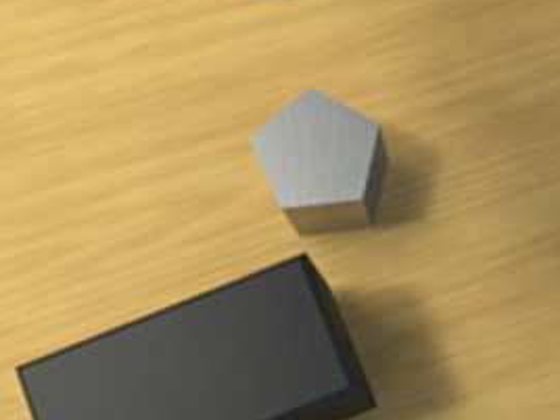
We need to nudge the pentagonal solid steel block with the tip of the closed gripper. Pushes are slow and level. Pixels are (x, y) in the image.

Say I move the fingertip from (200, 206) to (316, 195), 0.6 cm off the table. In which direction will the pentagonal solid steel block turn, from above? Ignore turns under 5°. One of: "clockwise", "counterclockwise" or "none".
counterclockwise
